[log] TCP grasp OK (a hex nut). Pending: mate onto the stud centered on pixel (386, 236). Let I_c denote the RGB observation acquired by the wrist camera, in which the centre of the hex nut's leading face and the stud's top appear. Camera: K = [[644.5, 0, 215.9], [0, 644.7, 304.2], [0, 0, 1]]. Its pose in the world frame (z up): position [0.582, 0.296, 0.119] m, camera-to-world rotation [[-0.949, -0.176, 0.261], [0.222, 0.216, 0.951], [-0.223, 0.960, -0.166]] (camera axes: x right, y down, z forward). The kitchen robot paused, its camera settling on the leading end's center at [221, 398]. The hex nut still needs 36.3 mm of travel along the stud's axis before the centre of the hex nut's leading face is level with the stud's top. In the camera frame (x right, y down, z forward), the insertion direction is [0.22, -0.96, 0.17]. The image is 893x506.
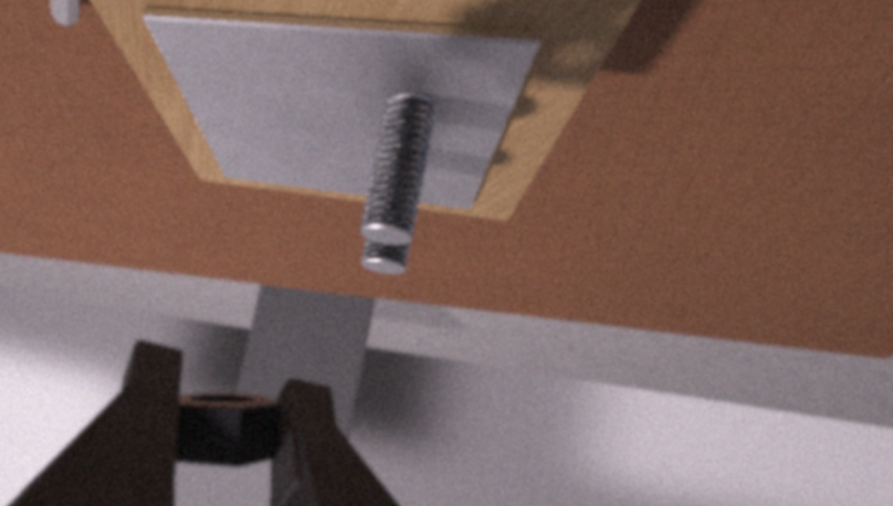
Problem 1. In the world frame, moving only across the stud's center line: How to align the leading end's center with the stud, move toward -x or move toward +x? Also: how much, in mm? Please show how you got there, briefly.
Move to the right ≈ 21.4 mm, along [-0.99, 0.12, 0.00]
Move away from the viewer ≈ 17.4 mm, along [0.12, 0.99, 0.00]
x: 21.4 × -0.99 + 17.4 × 0.12 = -19.1 mm
So: 19.1 mm -x

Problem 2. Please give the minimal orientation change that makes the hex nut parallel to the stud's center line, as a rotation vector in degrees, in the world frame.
[11, 9, 0]

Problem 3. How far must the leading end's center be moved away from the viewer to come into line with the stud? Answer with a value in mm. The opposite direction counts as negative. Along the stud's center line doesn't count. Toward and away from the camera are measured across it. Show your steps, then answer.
Leading end at [221, 398], stud at [386, 236]
Gap along the axis ≈ 36.3 mm
Pushed straight on, it lands at [270, 180]
Its miss has a component of 34.3 px toward the viewer
Scale that way ≈ 1.97 px/mm
Offset = 34.3 / 1.97 = 17.4 mm
So: 17.4

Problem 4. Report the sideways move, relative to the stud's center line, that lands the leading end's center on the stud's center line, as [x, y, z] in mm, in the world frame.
[-19.1, 19.9, 0.0]

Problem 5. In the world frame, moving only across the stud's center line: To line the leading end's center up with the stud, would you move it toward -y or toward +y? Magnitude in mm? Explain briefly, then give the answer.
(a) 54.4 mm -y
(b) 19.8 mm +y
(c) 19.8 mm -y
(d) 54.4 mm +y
Move to the right ≈ 21.4 mm, along [-0.99, 0.12, 0.00]
Move away from the viewer ≈ 17.4 mm, along [0.12, 0.99, 0.00]
y: 21.4 × 0.12 + 17.4 × 0.99 = 19.8 mm
So: b

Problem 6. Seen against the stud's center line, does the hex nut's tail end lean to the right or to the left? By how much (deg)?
11° right

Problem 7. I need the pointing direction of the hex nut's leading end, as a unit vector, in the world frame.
[0.16, -0.20, -0.97]

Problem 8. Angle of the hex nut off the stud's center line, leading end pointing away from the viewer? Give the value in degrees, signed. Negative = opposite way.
-10

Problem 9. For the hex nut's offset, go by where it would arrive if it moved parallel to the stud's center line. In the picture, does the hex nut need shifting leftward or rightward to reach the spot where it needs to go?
It needs shifting rightward.

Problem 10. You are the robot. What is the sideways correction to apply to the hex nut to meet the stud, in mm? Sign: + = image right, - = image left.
+21.4 mm
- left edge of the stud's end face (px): [360, 231]
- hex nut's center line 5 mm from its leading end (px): [220, 431]
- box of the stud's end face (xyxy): [360, 226, 412, 244]
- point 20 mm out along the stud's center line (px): [366, 340]
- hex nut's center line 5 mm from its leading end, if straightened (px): [214, 430]
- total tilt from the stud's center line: 15°
